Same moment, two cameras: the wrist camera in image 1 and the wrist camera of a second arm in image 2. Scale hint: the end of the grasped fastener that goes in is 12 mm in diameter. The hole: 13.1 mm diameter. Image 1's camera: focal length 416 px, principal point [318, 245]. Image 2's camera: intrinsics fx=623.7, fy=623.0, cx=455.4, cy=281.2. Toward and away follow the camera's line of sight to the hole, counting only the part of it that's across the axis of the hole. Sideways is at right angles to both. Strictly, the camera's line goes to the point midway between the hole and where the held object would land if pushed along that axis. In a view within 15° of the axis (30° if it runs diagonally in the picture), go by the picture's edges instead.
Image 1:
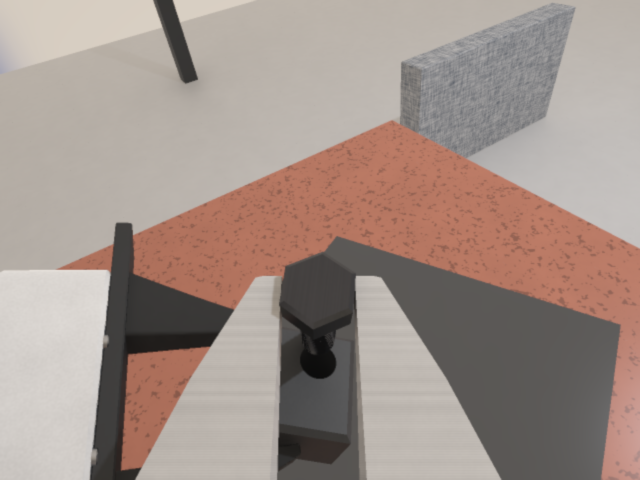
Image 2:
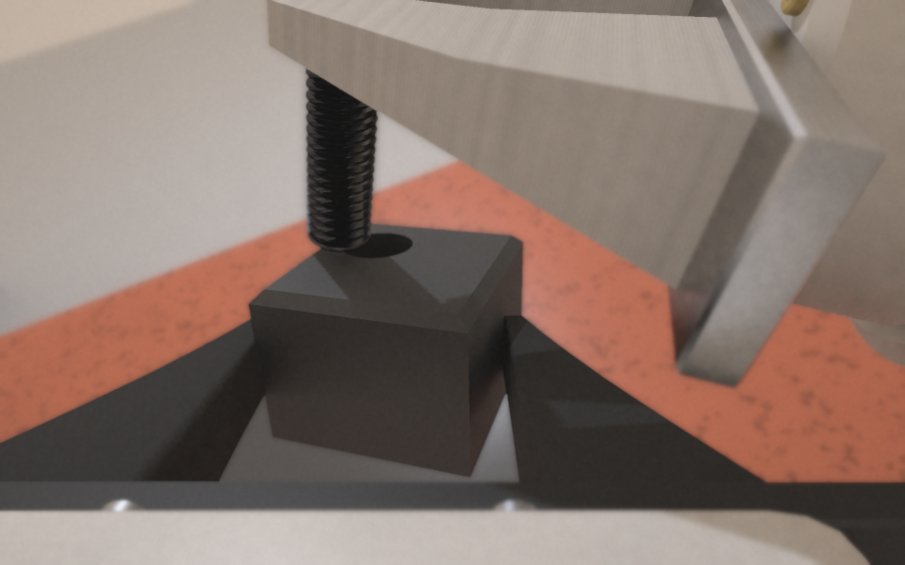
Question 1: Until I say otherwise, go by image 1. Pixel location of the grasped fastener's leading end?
[318, 339]
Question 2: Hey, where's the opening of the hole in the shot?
[318, 360]
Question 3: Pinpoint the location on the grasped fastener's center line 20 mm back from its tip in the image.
[318, 321]
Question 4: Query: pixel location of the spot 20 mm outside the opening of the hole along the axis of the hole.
[331, 333]
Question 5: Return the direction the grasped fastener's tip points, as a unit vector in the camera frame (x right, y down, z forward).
[0.00, 0.47, 0.88]
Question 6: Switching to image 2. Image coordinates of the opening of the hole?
[377, 244]
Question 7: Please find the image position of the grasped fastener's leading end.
[338, 234]
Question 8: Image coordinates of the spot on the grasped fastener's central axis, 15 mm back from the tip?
[340, 163]
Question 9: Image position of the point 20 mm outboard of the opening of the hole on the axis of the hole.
[368, 136]
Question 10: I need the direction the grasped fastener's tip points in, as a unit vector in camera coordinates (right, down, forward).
[-0.14, 0.77, 0.62]
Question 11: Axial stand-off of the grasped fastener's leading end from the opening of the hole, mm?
1.8 mm
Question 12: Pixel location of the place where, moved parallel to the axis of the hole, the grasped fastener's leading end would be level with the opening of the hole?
[339, 243]
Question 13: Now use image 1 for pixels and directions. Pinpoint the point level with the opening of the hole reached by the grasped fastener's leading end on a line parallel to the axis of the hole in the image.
[317, 341]
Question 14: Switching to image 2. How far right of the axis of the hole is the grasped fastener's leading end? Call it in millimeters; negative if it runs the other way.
-7.0
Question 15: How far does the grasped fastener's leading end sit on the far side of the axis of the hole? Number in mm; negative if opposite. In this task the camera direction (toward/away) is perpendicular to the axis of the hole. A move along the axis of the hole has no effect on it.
2.5
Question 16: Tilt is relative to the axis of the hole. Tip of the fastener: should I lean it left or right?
Right.
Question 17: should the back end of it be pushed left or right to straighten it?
left
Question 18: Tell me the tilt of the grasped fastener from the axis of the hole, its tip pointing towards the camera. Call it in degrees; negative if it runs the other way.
-16
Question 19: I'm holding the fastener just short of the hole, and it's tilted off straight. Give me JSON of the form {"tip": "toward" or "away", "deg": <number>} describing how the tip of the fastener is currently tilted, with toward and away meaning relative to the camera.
{"tip": "away", "deg": 16}
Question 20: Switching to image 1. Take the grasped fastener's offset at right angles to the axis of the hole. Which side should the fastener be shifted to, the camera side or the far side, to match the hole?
The camera side, 6.7 mm.
